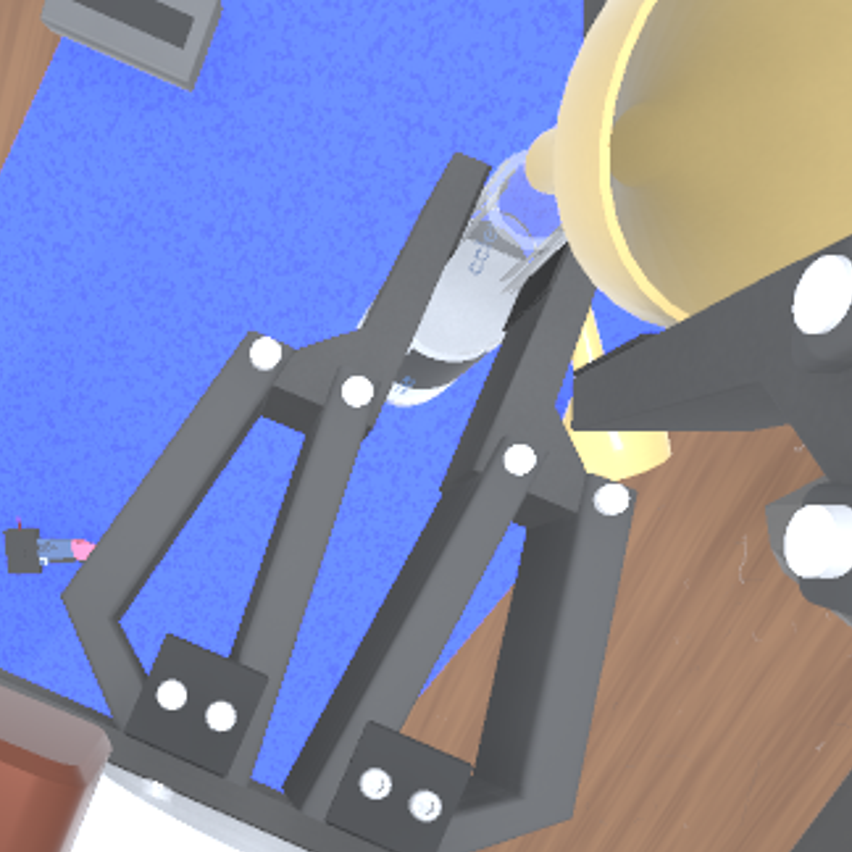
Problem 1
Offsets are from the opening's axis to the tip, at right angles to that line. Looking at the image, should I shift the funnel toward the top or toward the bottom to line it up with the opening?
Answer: Shift it toward the bottom of the image.
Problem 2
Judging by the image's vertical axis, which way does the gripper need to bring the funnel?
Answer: Down
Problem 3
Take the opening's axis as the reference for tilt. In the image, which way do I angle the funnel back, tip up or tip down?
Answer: Tip down
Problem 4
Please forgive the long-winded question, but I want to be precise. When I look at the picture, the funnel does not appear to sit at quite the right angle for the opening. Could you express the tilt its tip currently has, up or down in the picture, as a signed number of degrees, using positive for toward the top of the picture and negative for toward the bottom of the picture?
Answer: +22°
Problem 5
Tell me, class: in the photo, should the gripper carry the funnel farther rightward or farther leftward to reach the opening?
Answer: It should carry it farther rightward.
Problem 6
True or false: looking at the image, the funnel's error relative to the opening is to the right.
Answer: False
